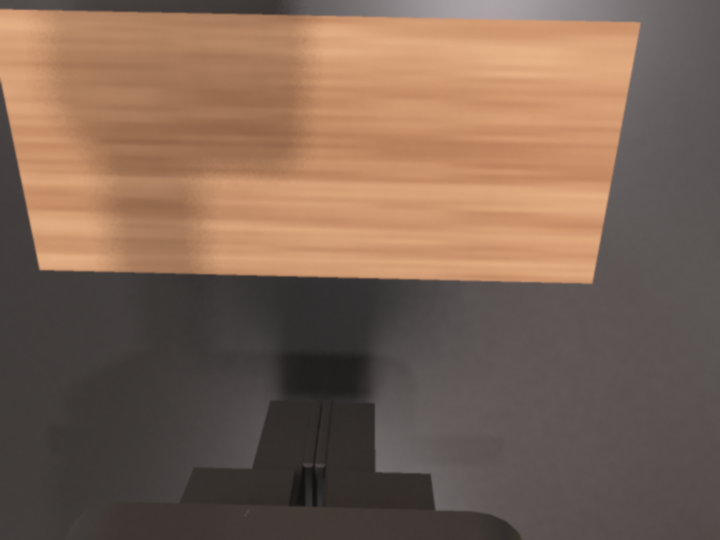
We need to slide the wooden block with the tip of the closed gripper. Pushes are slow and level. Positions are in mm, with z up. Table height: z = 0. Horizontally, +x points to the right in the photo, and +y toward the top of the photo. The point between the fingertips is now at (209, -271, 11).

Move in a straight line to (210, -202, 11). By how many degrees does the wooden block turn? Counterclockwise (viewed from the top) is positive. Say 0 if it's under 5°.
0

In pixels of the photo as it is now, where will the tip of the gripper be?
(317, 166)
